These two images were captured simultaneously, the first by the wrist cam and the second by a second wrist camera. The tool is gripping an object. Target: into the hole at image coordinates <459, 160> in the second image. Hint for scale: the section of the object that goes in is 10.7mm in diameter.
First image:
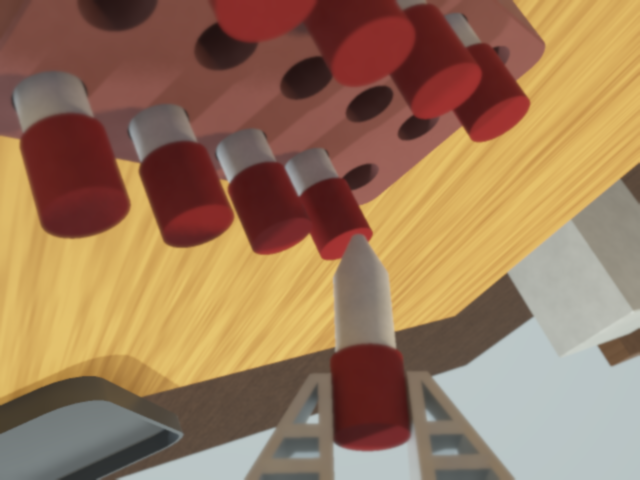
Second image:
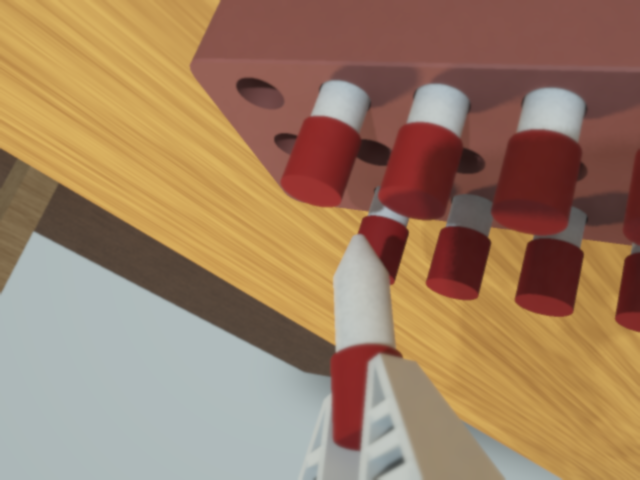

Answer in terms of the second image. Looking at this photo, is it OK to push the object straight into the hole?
Not yet. Swing the object's tail end 18° left and 17° away from the camera, pivoting on its tip. Move the object 15.7 mm right and 7.7 mm away from the camera. Then guide it straight in.
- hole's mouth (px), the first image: (307, 78)
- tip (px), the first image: (358, 238)
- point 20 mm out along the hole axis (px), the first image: (350, 157)
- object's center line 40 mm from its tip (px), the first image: (371, 431)
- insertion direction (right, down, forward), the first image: [-0.40, -0.82, 0.41]
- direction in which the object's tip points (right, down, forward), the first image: [-0.02, -0.80, 0.60]
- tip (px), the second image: (358, 238)
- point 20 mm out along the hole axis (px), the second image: (437, 239)
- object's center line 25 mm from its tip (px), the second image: (365, 349)
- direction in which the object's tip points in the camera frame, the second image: [-0.02, -0.80, 0.60]
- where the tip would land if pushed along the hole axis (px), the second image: (395, 123)
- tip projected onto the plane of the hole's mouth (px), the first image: (304, 133)
